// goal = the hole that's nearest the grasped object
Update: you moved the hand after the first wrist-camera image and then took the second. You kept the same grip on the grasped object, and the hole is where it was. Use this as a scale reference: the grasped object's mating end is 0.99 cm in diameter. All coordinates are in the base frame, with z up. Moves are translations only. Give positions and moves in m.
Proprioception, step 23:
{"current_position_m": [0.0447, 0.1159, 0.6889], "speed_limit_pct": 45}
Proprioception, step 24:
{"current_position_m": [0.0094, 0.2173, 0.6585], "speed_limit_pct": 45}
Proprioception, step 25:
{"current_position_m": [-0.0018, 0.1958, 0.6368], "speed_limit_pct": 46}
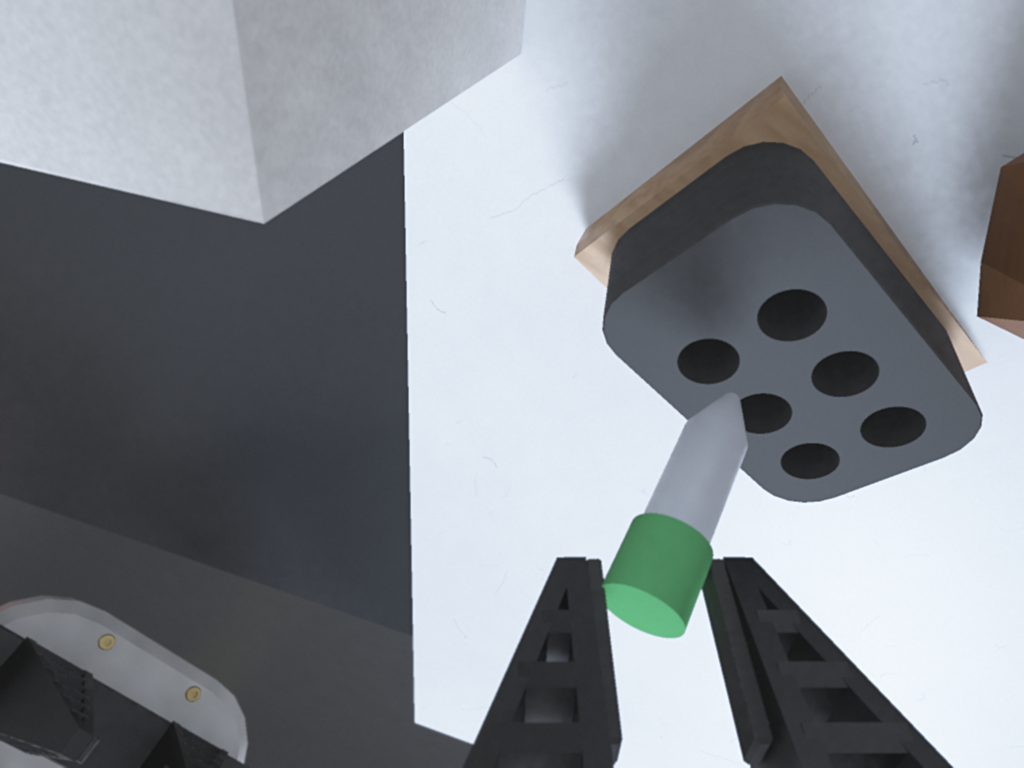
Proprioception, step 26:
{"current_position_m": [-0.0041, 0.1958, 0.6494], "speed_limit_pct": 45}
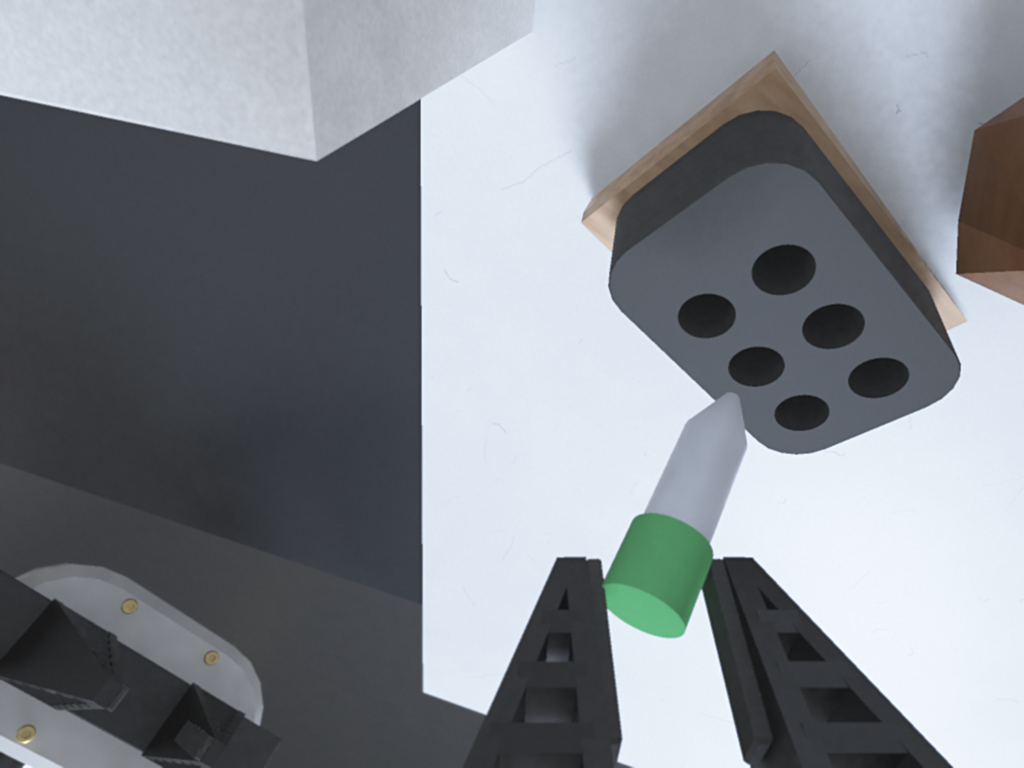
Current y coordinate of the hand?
0.1958
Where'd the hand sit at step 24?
[0.0094, 0.2173, 0.6585]
